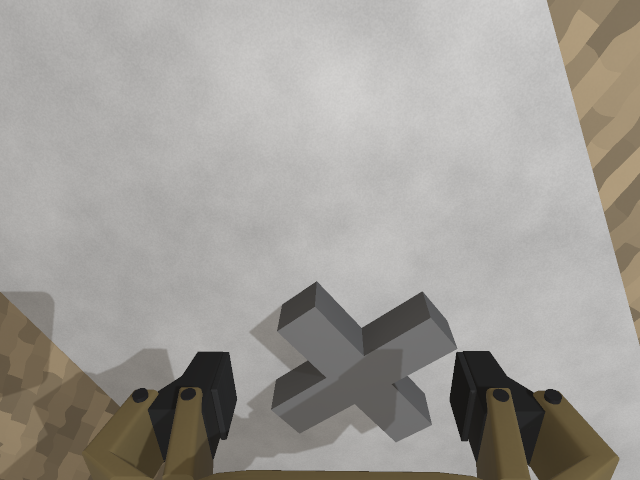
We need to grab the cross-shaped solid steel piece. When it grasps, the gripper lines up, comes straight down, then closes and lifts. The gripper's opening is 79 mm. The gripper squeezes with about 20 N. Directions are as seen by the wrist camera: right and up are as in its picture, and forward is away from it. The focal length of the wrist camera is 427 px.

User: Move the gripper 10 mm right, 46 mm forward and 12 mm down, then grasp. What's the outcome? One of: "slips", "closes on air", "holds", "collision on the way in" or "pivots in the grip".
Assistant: holds

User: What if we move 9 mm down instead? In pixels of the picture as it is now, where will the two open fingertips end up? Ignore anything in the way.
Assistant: (233, 400) and (452, 401)

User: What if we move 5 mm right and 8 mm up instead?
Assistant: (248, 353) and (467, 353)

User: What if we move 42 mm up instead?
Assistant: (233, 262) and (452, 259)

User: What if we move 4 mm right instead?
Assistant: (243, 375) and (462, 376)
